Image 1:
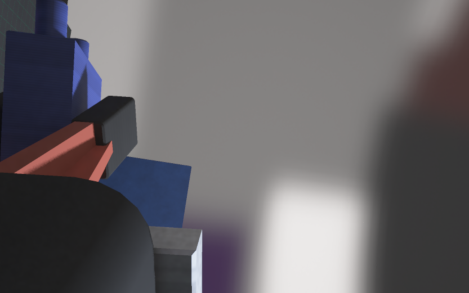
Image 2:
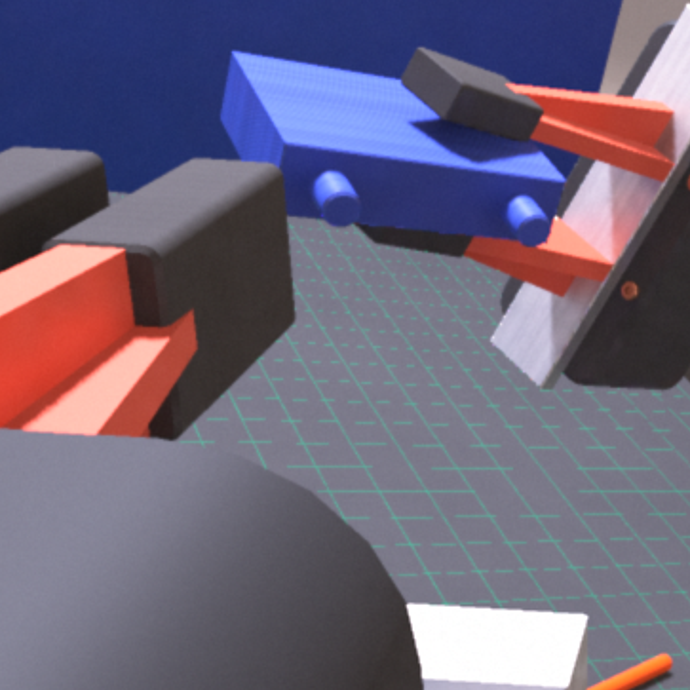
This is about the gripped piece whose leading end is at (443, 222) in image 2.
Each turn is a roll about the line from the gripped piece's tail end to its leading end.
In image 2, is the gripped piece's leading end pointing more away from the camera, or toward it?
toward

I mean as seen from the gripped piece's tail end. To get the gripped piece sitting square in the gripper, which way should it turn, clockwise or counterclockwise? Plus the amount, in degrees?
counterclockwise, 14.6°
